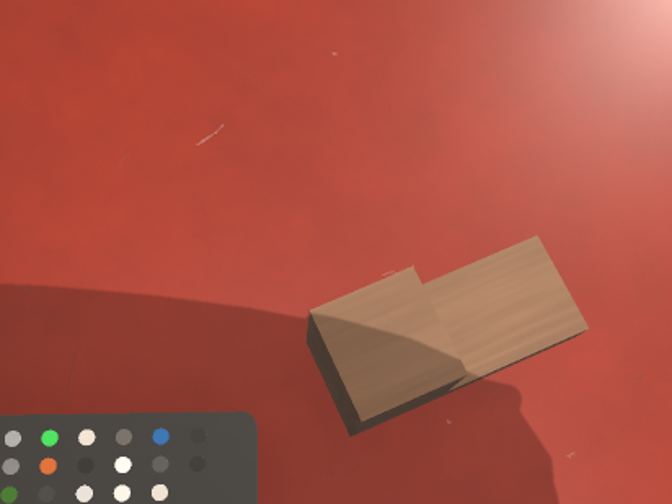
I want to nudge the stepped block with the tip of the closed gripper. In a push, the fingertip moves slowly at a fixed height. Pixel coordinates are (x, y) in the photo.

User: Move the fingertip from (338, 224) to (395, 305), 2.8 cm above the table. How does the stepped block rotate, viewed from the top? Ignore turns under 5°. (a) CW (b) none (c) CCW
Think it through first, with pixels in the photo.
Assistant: In the photo, it goes mostly down.
The center of mass is at (415, 343). Projected to the push's height, it's at (419, 337).
The push's line passes through the center of mass.
Pushing down, through the center of mass, slides it with almost no turn.
Answer: b
